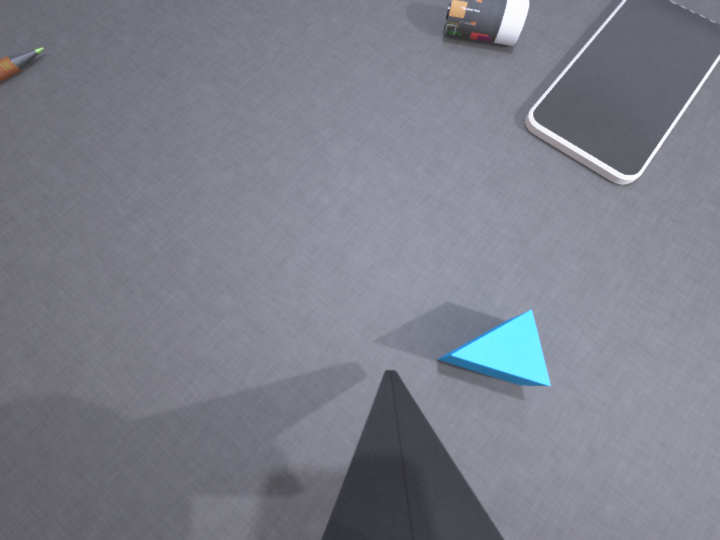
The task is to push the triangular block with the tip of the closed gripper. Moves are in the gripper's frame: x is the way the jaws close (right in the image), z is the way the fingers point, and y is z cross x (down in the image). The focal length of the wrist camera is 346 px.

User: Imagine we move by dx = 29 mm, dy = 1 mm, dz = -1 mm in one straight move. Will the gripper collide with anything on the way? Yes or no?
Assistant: No
